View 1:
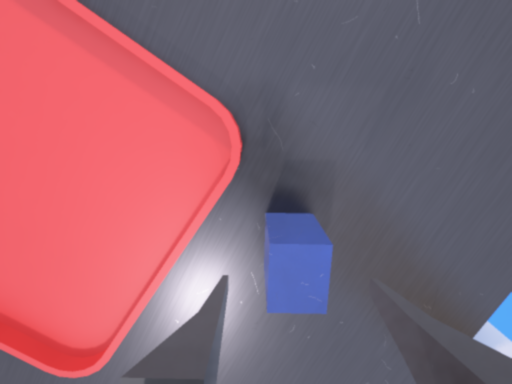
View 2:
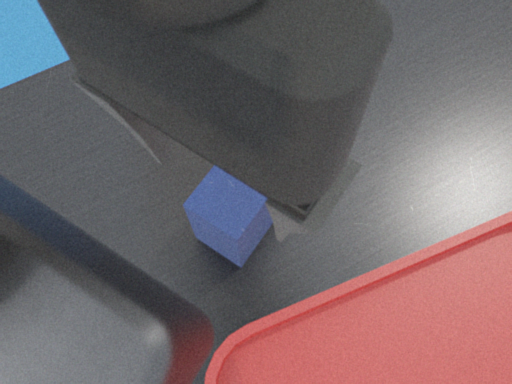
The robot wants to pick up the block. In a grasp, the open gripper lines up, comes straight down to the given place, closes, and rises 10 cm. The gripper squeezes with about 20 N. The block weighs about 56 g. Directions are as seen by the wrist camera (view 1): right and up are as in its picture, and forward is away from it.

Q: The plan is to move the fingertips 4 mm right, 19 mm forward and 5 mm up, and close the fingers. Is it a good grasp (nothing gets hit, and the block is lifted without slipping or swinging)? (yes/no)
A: no

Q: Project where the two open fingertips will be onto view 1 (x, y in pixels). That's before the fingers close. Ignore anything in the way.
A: (240, 259) and (361, 263)

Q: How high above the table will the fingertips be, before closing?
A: 53 mm

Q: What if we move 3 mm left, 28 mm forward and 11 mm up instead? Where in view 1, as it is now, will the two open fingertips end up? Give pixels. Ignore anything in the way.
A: (228, 242) and (342, 245)

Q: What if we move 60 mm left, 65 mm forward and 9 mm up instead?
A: (146, 235) and (238, 238)

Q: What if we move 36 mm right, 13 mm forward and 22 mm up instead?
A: (308, 226) and (435, 230)

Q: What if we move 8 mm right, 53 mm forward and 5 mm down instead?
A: (249, 262) and (347, 265)
